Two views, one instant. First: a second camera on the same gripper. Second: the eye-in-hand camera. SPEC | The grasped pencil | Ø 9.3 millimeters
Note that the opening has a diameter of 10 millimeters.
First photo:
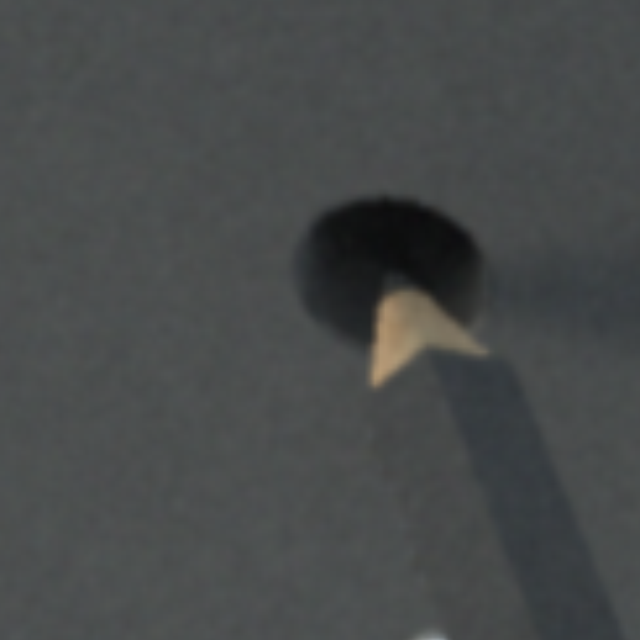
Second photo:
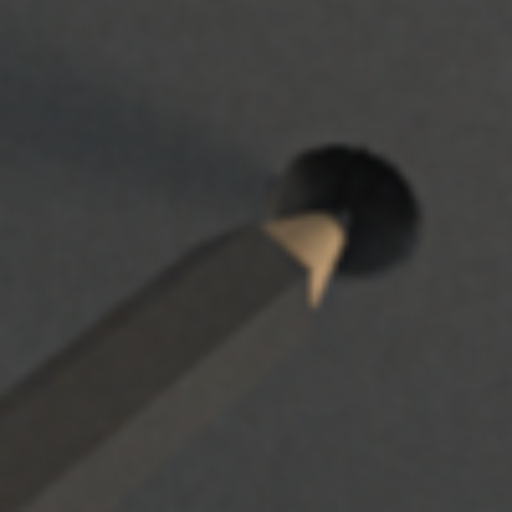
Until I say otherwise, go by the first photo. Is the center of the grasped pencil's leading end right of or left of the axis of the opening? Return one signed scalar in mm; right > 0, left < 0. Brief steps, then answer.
Leading end at [393, 279], opening at [394, 279]
Gap along the axis ≈ 0.3 mm
Pushed straight in, it lands at [394, 276]
Its miss has a component of 0.9 px left
Scale that way ≈ 19.15 px/mm
Offset = 0.9 / 19.15 = 0.0 mm
=> 0.0

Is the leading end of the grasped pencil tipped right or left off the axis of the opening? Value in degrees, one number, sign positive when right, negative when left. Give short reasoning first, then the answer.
Leading end at [393, 279]
20 mm back along its center line: [477, 496]
If it were straight, that would be at [367, 485]
The difference has a component of 110.8 px right
At about 20.34 px/mm, that's 110.8 / 20.34 = 5.4 mm
Its back end leans asin(5.4 / 20) = 16° that way, so its leading end points left
=> -16

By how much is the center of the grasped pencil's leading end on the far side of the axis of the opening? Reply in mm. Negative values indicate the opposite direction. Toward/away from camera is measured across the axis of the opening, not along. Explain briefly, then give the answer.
The first photo: leading end at [393, 279], opening at [394, 279]
The second photo: leading end at [343, 217], opening at [344, 213]
Let g be the gap along the axis, d the offset away from the first photo's camera, and s the offset to the right in the first photo
s ≈ 0.0 mm
In the first photo it looks 0.0 mm out along the axis: 0.53 g + 0.85 d = 0.0
In the second photo it looks 0.3 mm out along the axis: 0.52 g - 0.85 d = 0.3
Solving: g = 0.3 mm, d = -0.2 mm
=> -0.2
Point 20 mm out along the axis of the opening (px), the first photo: [368, 485]
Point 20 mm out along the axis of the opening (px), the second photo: [279, 371]
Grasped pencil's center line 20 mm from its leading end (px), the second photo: [199, 333]
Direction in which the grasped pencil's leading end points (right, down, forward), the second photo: [0.44, -0.42, 0.80]
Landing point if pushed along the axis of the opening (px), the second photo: [343, 215]
